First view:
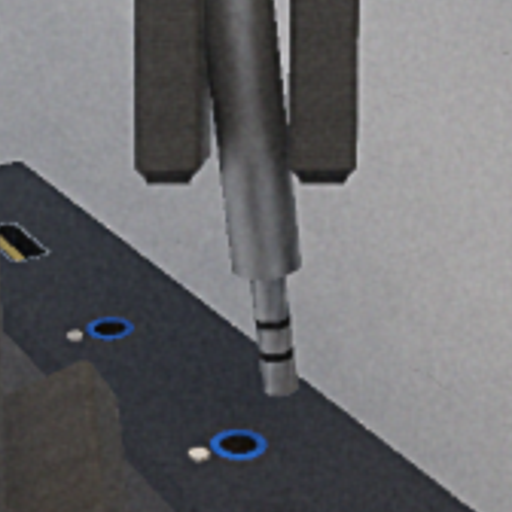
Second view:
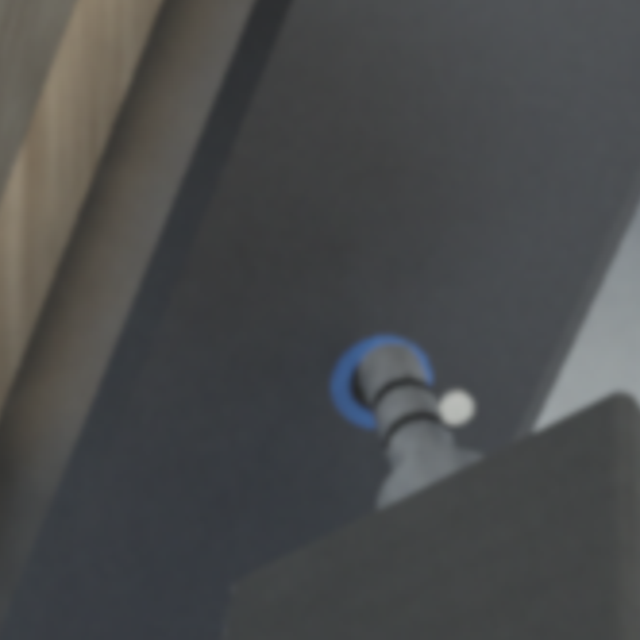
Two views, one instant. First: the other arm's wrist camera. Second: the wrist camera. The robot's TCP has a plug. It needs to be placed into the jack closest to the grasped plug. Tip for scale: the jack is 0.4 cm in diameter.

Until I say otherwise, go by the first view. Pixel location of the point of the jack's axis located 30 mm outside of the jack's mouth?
(236, 182)

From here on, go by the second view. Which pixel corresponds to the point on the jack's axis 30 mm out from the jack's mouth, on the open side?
(487, 638)

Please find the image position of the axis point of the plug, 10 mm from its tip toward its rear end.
(425, 462)

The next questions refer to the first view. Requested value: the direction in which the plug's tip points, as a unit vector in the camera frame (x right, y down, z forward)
[0.17, 0.92, 0.35]

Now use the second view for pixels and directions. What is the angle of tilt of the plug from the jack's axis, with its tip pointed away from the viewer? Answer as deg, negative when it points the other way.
-6.5

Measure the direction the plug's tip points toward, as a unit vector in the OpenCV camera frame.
[-0.28, -0.54, 0.80]

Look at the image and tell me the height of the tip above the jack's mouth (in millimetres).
8 mm

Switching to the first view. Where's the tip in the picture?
(281, 391)

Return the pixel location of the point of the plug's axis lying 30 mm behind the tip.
(249, 111)

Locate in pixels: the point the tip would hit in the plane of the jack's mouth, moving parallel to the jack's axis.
(280, 455)

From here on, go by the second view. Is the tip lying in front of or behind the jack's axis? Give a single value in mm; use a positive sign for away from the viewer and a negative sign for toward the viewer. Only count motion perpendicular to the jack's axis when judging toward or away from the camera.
-5

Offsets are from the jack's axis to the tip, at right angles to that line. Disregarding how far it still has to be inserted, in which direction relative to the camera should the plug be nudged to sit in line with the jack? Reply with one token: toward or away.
away

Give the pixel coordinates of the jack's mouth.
(381, 382)

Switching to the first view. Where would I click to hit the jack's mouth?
(238, 444)

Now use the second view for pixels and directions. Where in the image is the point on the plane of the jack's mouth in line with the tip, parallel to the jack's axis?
(364, 311)

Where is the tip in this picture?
(387, 365)
